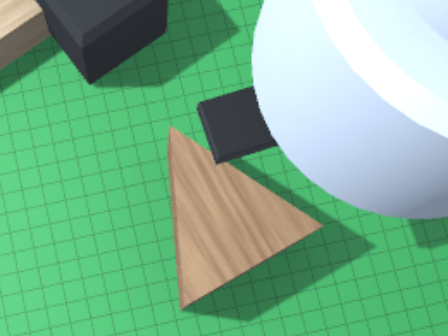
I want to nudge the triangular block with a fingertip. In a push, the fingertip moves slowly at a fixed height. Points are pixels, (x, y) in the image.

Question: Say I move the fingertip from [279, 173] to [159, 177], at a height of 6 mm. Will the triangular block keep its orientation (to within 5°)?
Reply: No.
